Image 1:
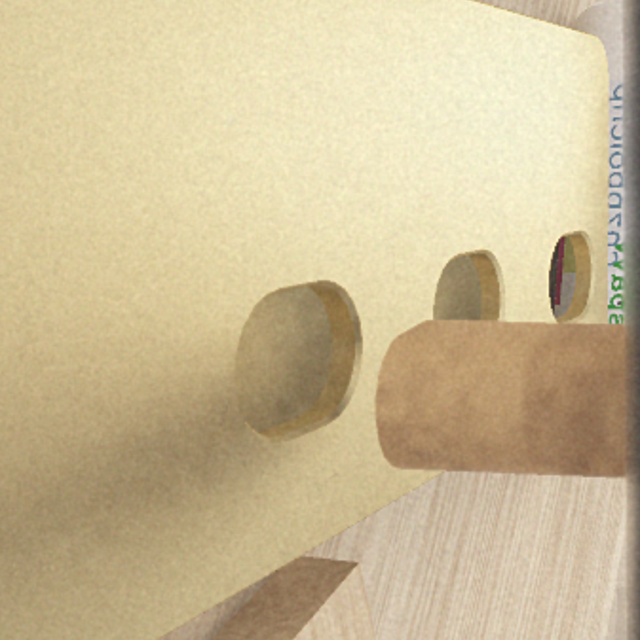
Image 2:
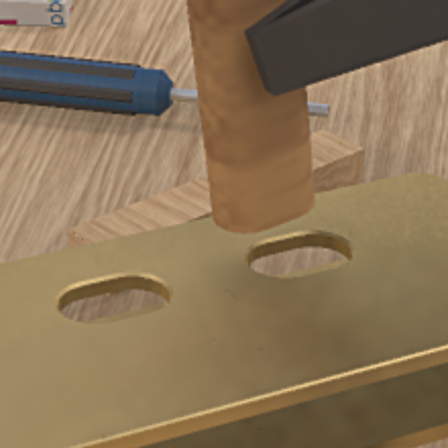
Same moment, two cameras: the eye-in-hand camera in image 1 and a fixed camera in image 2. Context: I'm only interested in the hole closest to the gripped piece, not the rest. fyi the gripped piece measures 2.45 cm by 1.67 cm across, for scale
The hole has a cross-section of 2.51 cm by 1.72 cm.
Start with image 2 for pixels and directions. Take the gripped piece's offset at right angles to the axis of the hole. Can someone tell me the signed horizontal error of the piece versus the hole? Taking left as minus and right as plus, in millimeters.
-8.3 mm
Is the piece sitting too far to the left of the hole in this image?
Yes
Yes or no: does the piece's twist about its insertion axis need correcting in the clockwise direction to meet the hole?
Yes
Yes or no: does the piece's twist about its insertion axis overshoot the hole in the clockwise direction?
No
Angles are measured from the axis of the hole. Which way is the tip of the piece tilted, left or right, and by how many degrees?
Right, 5 degrees
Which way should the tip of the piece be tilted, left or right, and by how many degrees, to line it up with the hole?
Left, 5 degrees
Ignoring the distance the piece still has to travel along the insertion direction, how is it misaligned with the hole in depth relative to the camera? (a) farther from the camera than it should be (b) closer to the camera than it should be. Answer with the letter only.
a
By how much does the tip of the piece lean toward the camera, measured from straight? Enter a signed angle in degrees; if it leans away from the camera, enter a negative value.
-4°
